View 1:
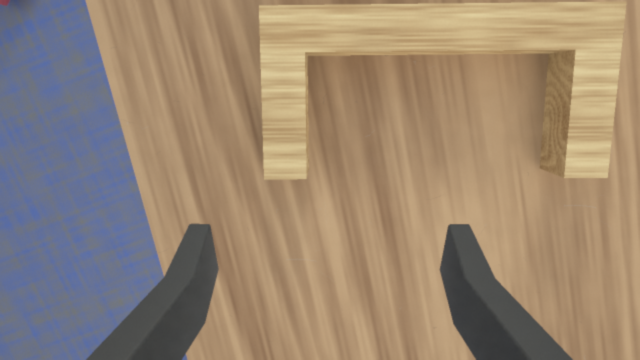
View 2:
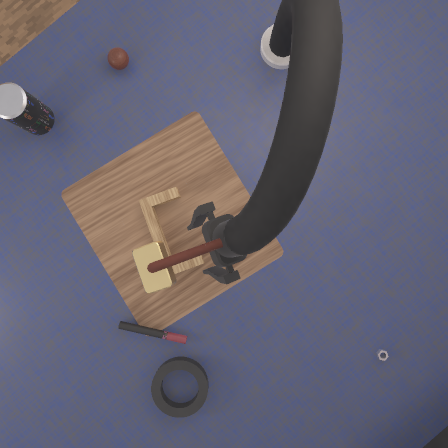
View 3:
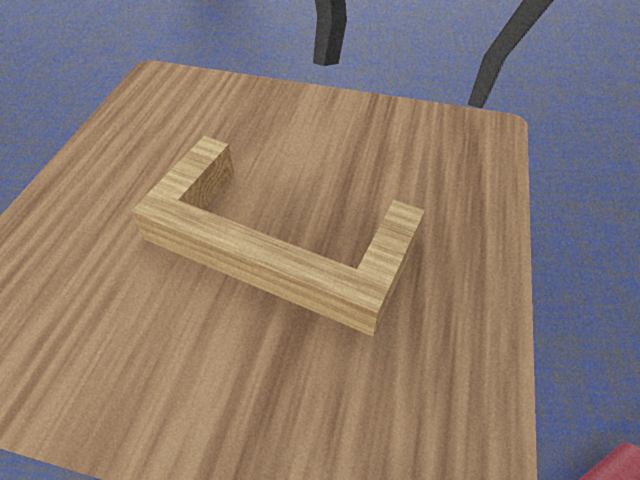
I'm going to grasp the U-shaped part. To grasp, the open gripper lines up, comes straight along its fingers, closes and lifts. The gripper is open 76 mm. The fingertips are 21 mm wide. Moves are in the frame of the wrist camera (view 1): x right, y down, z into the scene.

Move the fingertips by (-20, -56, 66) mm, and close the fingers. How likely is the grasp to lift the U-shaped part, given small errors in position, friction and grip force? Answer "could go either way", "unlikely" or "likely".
likely

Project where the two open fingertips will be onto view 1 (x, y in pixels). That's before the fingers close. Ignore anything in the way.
(203, 109) and (365, 108)

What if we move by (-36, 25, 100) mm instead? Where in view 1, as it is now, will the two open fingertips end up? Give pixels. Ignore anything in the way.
(188, 268) and (329, 268)

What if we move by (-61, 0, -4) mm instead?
(24, 248) and (257, 249)

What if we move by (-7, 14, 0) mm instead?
(194, 288) and (423, 289)
